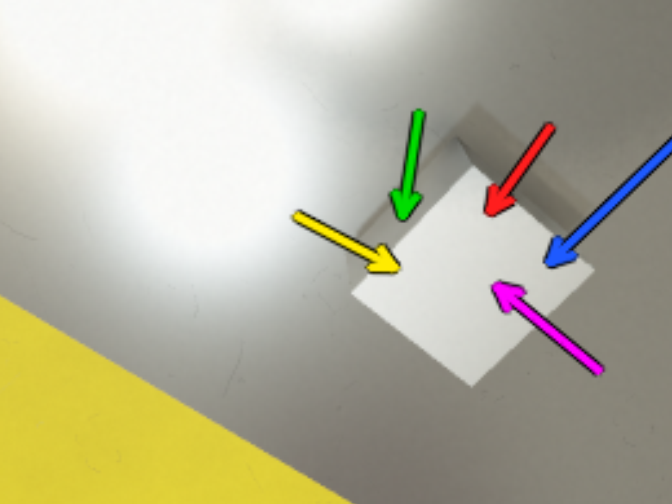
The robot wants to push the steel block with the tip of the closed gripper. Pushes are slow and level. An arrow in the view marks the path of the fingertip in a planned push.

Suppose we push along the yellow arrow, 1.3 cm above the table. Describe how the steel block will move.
It slides, and turns counterclockwise by about 25° (seen from above).
